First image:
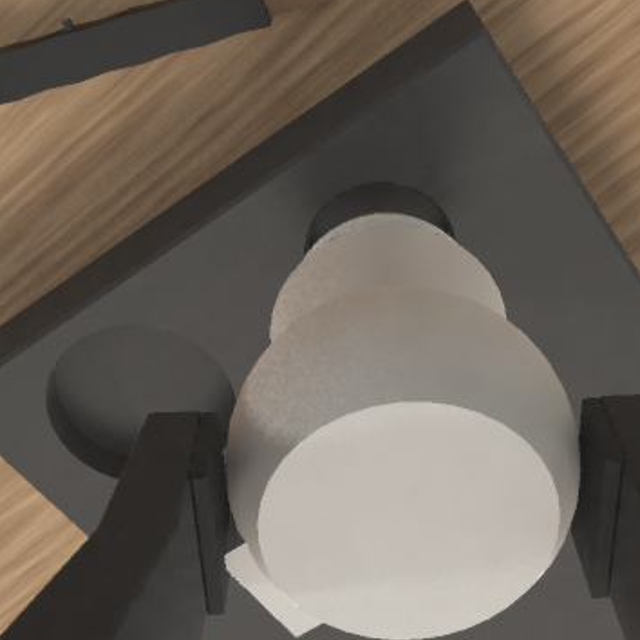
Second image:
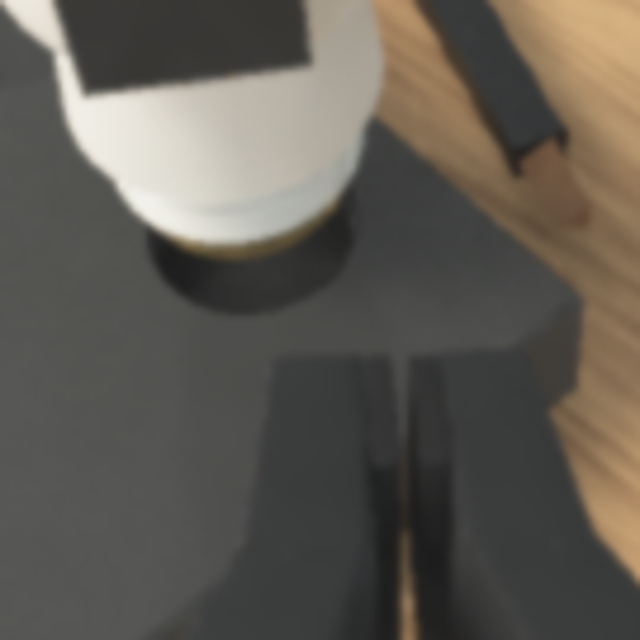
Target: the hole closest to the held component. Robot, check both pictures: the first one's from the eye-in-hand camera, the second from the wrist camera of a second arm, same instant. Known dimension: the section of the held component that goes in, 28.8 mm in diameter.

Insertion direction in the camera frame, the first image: [-0.04, -0.49, 0.87]
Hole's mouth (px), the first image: [380, 253]

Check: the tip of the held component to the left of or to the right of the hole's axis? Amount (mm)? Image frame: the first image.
0.0 mm
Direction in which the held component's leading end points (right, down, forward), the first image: [-0.04, -0.48, 0.87]
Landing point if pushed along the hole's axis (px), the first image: [380, 253]
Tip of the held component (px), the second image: [243, 175]
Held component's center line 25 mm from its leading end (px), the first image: [389, 342]
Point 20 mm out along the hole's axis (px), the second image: [234, 140]

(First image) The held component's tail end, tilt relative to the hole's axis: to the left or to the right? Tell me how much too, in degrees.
0 deg
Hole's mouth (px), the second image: [252, 223]
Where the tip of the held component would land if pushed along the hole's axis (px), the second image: [253, 223]
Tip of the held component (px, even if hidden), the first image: [382, 278]
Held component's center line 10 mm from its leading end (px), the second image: [234, 131]
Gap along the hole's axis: 11.9 mm
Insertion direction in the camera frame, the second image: [0.06, 0.55, 0.83]
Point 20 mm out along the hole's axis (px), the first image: [384, 298]
